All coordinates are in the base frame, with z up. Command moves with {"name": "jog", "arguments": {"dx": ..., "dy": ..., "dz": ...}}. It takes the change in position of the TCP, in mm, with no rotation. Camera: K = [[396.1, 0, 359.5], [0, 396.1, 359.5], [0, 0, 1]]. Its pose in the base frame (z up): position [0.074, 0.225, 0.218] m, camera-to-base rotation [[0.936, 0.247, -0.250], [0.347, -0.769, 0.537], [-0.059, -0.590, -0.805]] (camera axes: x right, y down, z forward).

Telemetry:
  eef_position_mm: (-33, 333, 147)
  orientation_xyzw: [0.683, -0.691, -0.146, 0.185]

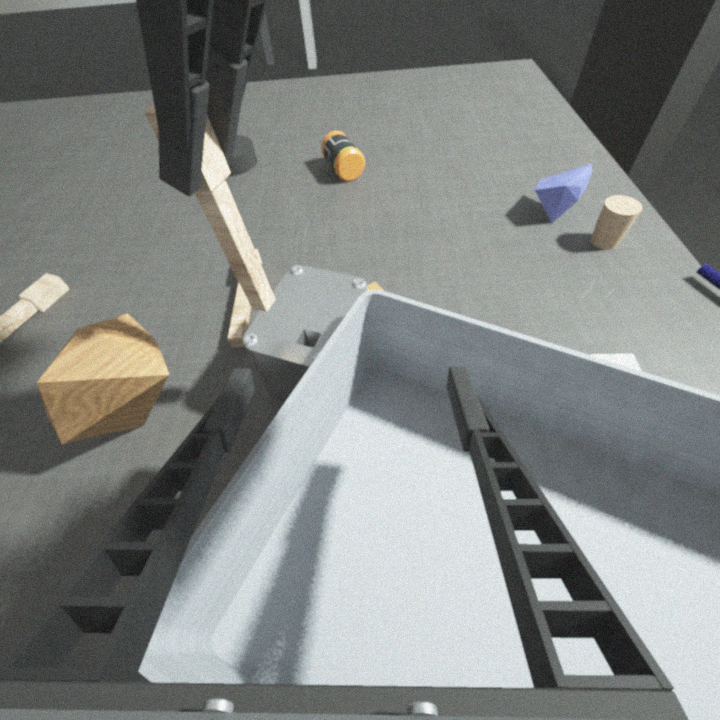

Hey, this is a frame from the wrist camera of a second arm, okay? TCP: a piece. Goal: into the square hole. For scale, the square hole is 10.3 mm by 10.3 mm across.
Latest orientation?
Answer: [0.683, -0.691, -0.146, 0.185]
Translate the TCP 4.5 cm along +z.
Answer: {"name": "jog", "arguments": {"dx": 0, "dy": 0, "dz": 45}}
